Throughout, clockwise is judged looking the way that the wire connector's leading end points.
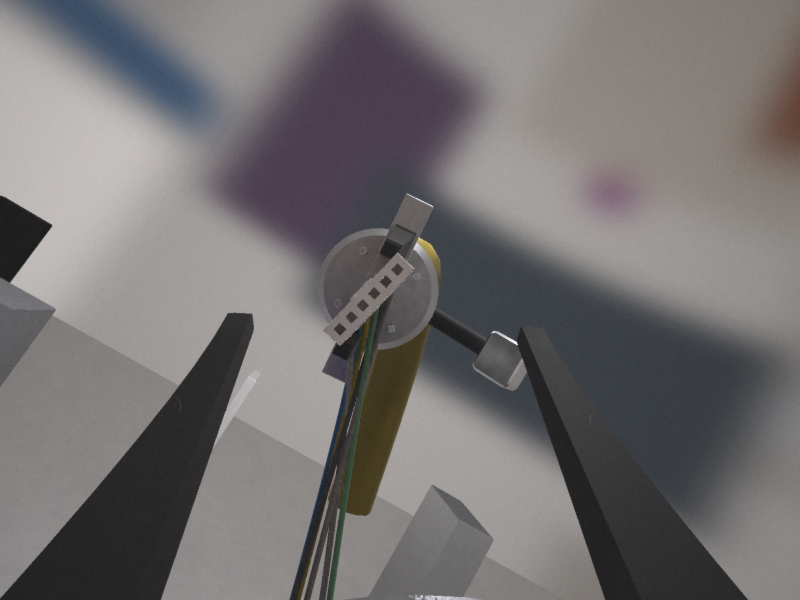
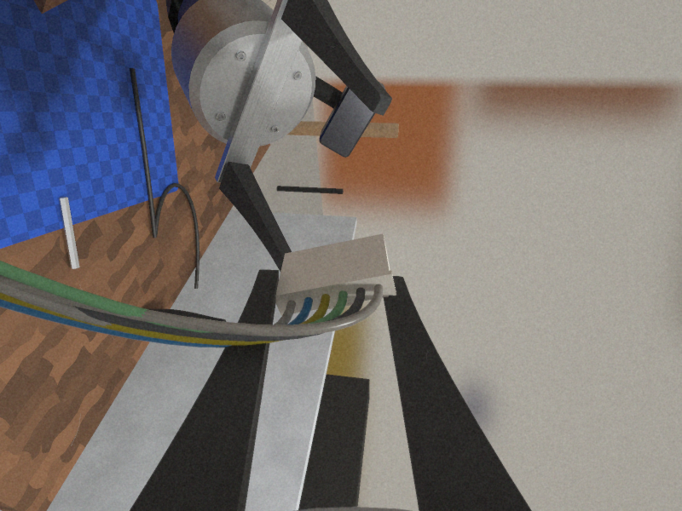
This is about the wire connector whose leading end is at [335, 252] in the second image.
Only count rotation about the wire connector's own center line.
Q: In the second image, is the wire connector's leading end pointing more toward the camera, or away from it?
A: away
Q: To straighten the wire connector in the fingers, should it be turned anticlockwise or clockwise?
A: clockwise
